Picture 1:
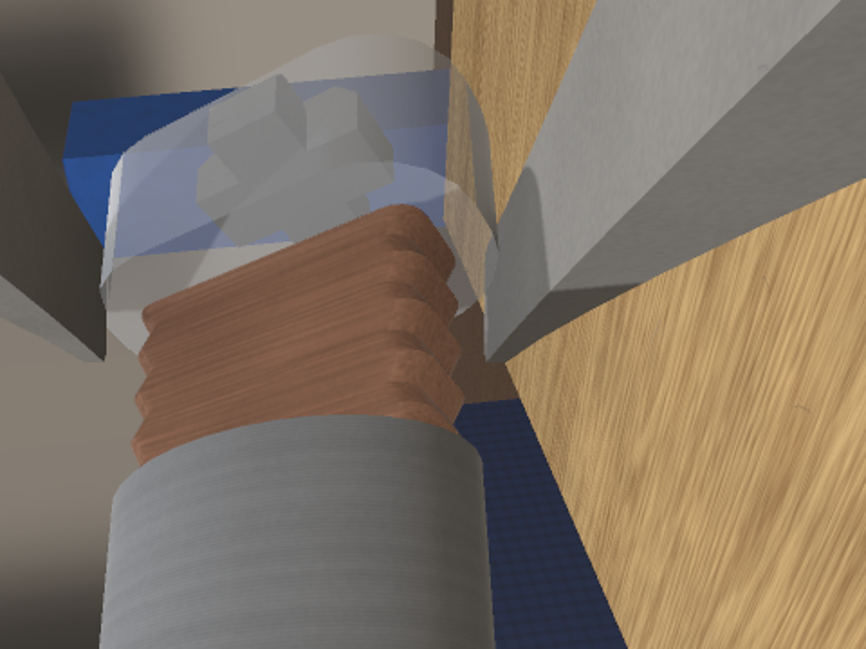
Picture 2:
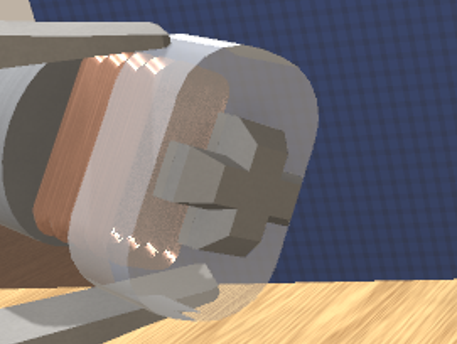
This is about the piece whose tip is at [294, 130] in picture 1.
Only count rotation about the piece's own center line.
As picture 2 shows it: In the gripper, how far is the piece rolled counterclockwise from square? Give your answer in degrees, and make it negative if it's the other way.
-30

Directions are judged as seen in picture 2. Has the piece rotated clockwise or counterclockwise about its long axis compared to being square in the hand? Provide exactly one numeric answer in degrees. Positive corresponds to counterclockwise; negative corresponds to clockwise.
-30

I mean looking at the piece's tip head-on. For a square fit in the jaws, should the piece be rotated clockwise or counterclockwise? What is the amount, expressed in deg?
30° counterclockwise

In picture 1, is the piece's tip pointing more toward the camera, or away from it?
away
